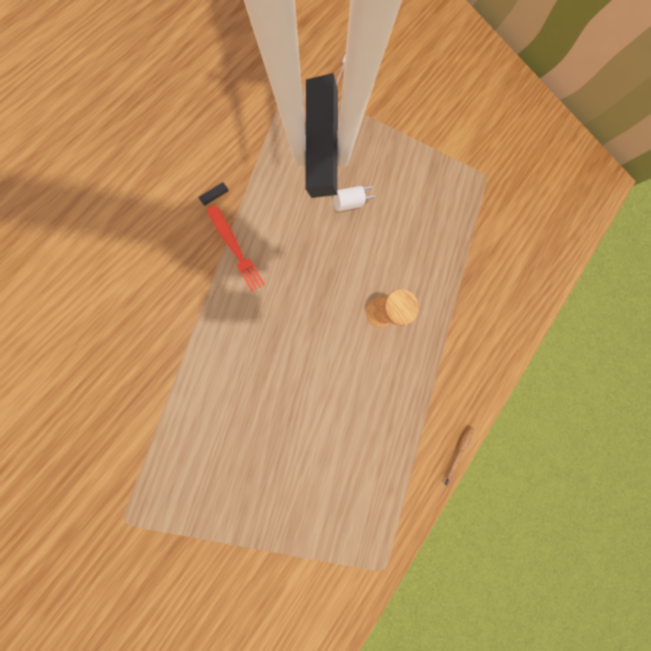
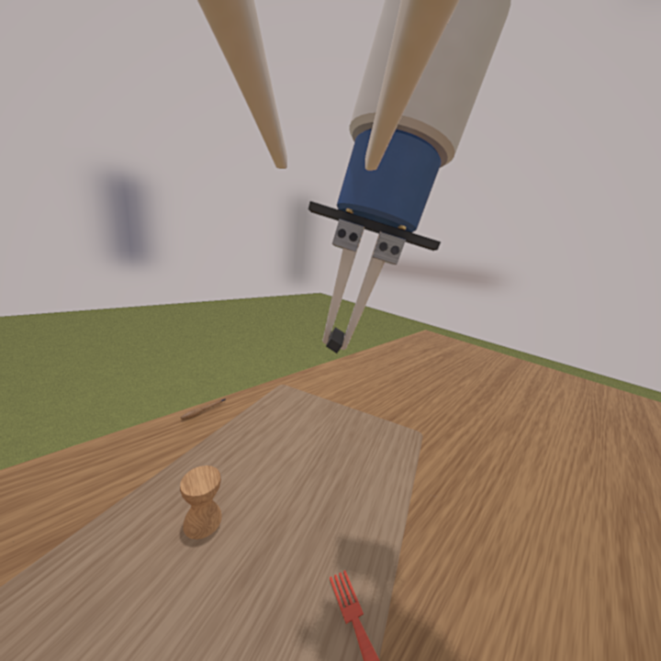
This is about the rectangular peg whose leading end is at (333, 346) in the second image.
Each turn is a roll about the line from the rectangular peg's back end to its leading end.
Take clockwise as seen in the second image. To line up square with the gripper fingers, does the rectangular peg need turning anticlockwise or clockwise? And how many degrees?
Anticlockwise, 15 degrees

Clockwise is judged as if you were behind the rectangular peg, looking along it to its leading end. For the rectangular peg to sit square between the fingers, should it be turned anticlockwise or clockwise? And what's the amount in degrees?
Clockwise, 15 degrees

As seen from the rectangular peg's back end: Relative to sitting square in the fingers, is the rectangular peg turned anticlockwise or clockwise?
Anticlockwise
